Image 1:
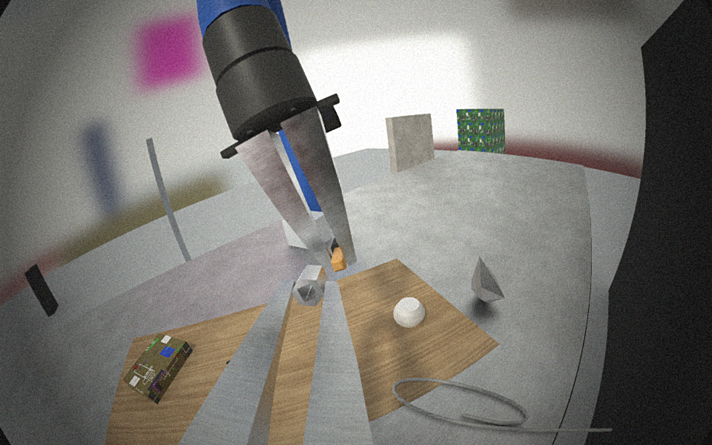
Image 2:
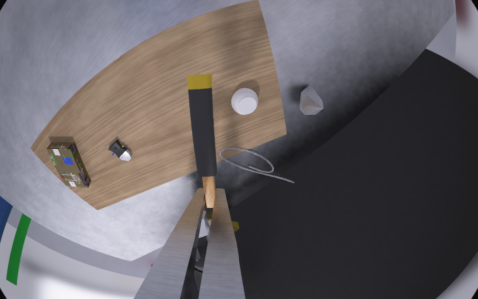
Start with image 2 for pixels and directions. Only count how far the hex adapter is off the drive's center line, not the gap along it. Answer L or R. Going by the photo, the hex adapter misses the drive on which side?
L

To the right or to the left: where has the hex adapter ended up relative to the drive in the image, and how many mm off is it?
To the left, 17.0 mm
